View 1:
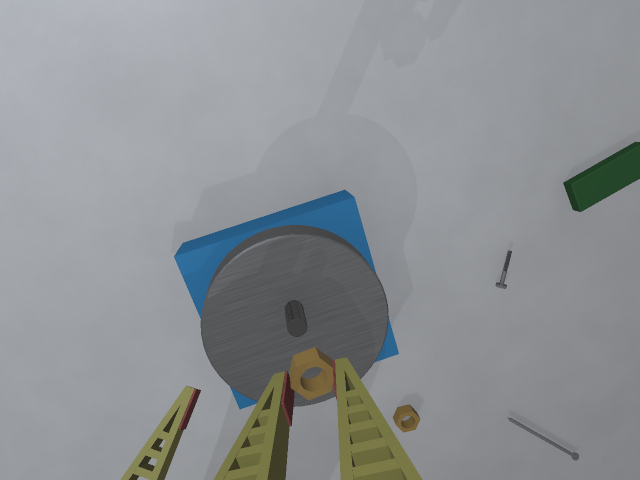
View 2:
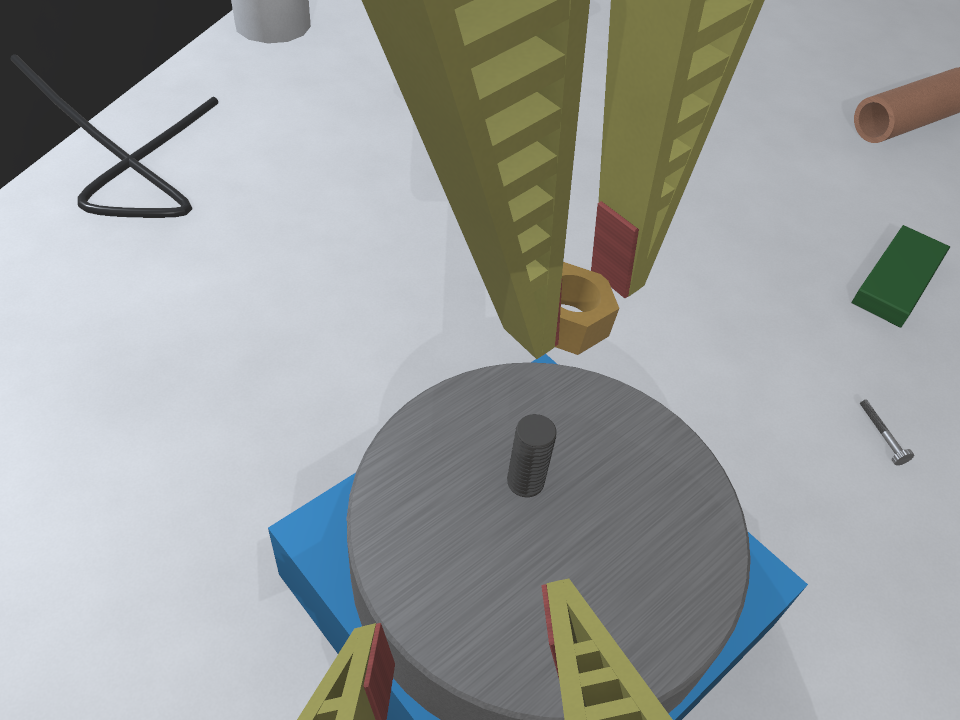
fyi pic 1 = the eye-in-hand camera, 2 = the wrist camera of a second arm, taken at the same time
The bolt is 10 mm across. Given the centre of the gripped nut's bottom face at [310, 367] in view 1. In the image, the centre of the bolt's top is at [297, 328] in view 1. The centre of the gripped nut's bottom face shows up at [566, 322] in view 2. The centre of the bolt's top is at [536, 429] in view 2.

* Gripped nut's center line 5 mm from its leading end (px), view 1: [312, 374]
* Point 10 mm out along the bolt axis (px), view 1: [299, 338]
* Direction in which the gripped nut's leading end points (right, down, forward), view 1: [-0.20, -0.27, 0.94]
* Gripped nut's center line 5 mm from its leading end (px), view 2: [571, 305]
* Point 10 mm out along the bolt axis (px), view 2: [542, 403]
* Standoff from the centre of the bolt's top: 35.8 mm
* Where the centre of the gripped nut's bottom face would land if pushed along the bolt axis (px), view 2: [543, 425]
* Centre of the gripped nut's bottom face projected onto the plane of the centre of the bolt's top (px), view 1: [301, 326]
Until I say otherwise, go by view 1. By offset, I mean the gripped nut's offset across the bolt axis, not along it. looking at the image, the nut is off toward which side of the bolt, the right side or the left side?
the right side
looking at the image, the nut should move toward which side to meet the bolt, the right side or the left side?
the left side
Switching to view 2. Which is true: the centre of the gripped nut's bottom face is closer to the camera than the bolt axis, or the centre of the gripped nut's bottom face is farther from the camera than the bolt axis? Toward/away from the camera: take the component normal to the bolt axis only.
Farther
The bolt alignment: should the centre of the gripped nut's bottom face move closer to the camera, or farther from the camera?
Closer
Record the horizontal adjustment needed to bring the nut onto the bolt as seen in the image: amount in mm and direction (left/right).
1.3 mm left
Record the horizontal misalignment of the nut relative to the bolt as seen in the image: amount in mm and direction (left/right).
1.3 mm right
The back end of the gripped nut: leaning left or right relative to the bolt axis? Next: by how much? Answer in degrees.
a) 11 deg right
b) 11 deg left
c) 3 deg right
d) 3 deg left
c
